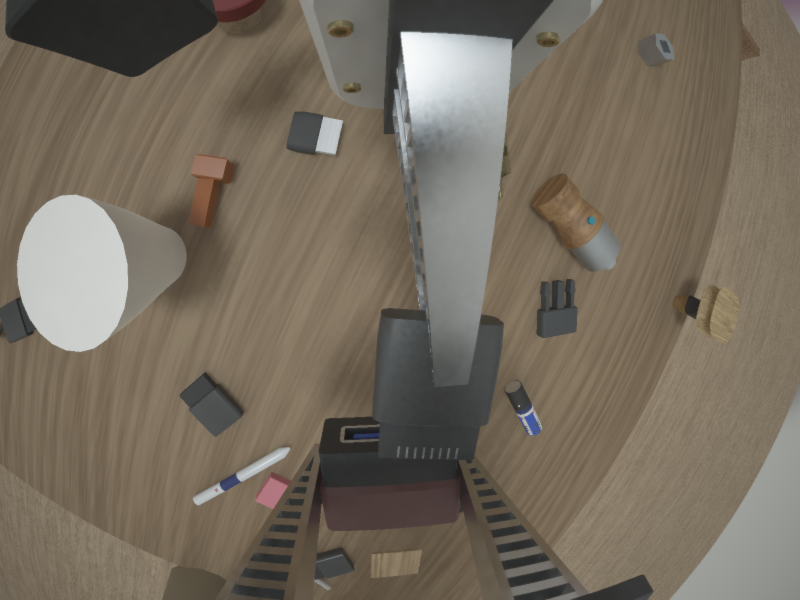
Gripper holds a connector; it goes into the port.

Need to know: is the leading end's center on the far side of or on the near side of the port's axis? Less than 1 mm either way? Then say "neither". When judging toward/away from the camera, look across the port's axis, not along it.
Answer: near side

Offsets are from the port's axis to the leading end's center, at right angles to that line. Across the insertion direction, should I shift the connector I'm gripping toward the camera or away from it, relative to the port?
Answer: I should shift it away from the camera.

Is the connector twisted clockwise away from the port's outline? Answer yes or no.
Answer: Yes

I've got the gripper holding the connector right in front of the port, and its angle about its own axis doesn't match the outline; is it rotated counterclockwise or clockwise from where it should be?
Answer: It's rotated 2° clockwise from where it should be.

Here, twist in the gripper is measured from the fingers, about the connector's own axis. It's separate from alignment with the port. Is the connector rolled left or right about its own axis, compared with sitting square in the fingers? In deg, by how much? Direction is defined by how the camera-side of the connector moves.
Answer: 1° left

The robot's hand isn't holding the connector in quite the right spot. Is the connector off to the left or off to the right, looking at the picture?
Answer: It's off to the right.

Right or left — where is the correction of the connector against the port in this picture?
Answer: Left

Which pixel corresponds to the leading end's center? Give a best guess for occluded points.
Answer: [425, 452]

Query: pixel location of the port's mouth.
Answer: [386, 432]

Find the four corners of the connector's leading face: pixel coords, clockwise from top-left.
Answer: [378, 444], [468, 446], [473, 460], [378, 458]

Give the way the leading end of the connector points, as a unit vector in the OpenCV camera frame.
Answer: [-0.08, 0.98, 0.19]

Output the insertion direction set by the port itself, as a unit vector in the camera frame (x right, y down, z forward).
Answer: [0.03, 0.98, 0.20]

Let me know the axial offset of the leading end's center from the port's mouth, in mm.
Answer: 1.6

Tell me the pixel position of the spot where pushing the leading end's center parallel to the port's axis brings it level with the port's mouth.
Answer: [425, 457]

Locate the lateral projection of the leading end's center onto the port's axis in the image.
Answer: [386, 427]

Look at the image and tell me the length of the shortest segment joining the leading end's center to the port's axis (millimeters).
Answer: 17.9
